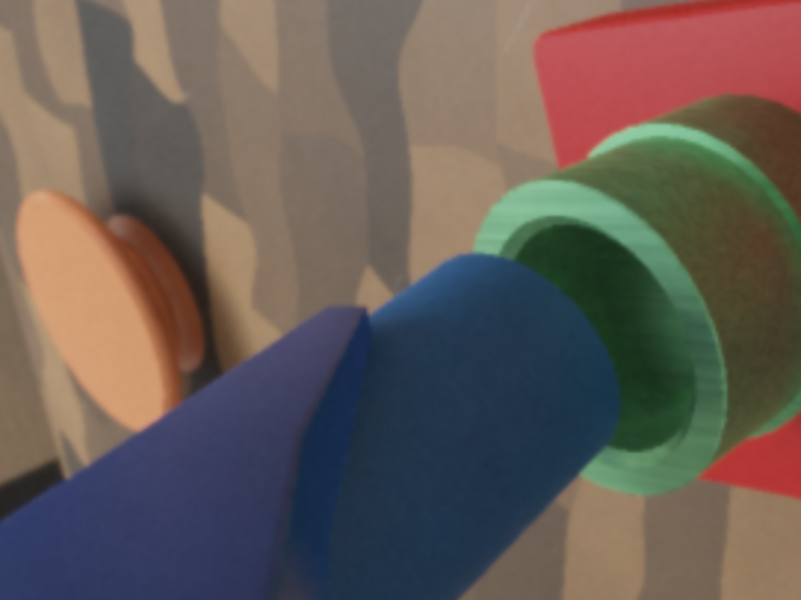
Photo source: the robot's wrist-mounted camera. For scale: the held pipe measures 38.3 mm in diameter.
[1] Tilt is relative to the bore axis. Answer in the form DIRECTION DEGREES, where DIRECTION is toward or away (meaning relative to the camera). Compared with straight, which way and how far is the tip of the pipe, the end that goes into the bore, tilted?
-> away 3

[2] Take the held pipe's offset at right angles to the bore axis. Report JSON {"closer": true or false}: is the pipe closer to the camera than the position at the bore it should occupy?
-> {"closer": false}

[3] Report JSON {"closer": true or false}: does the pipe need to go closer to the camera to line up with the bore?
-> {"closer": true}

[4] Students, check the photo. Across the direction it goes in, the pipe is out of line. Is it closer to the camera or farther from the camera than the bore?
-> Farther

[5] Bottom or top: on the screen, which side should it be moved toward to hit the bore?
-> bottom

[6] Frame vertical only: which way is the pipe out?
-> Toward the top

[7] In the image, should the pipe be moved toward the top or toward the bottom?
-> Bottom

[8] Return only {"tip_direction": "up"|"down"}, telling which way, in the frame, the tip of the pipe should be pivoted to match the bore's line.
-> {"tip_direction": "down"}

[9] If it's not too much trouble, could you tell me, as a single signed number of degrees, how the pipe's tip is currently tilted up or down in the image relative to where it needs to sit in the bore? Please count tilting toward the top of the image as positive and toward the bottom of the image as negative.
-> +9°
